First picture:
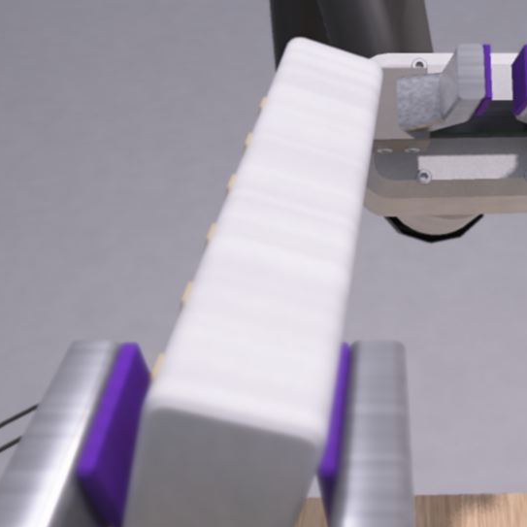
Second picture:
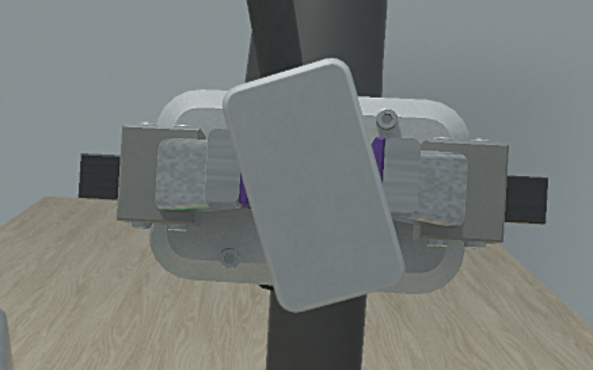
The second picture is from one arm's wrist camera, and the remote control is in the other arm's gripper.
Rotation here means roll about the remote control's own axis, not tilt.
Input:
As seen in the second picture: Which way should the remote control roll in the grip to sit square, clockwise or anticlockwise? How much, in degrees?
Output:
clockwise, 19 degrees

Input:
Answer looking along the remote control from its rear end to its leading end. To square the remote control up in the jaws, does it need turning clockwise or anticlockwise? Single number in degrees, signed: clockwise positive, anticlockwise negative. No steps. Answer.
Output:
-19
